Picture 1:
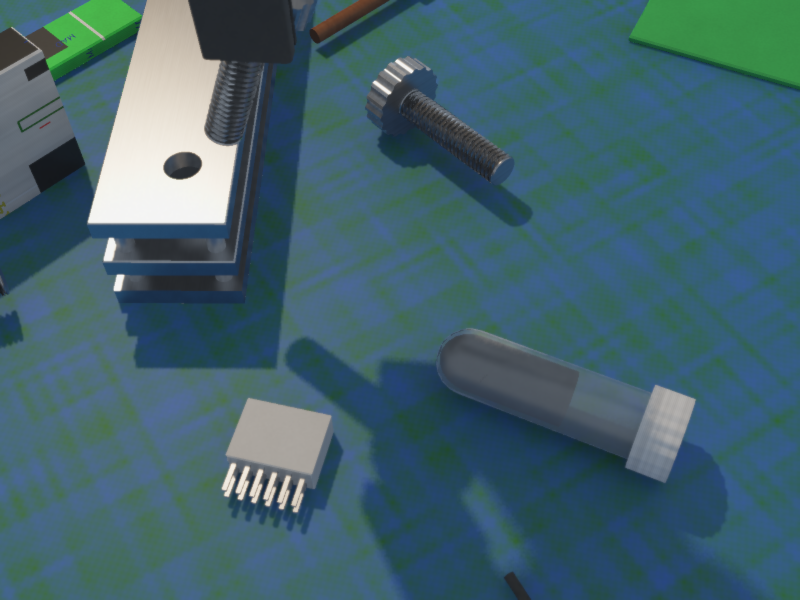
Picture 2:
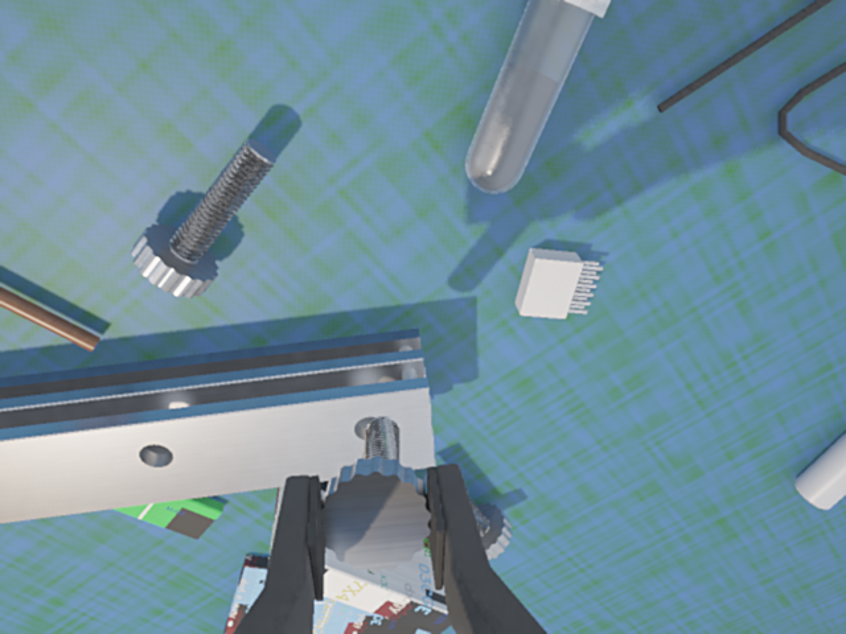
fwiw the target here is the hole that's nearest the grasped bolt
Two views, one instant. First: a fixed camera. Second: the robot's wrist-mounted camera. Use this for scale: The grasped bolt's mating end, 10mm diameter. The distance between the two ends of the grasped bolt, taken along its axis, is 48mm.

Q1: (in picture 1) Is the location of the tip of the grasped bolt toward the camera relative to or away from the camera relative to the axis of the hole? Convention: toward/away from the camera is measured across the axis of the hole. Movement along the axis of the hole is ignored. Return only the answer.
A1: toward
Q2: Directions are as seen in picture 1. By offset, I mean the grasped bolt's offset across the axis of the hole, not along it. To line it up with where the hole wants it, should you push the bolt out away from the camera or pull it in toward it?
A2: Push out
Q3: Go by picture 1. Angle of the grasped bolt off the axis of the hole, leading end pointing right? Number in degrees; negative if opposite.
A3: -20
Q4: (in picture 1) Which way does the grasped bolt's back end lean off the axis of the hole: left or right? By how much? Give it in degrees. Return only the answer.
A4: right, 20 degrees
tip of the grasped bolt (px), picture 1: x=223, y=133
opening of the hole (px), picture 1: x=182, y=165
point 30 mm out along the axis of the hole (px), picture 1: x=158, y=78
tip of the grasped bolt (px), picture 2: x=383, y=431
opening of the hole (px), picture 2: x=370, y=428
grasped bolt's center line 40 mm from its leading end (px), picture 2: x=376, y=504
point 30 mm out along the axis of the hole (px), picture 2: x=373, y=502
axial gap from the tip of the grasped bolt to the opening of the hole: 16.6 mm
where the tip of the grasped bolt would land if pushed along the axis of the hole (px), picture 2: x=380, y=394
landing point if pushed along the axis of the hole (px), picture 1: x=233, y=179
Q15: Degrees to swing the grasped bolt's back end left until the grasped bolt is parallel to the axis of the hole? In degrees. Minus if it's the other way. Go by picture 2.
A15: -4
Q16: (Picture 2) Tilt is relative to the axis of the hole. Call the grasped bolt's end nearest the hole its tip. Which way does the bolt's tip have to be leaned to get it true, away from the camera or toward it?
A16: Toward
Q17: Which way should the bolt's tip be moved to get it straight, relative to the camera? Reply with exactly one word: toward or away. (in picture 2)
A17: toward
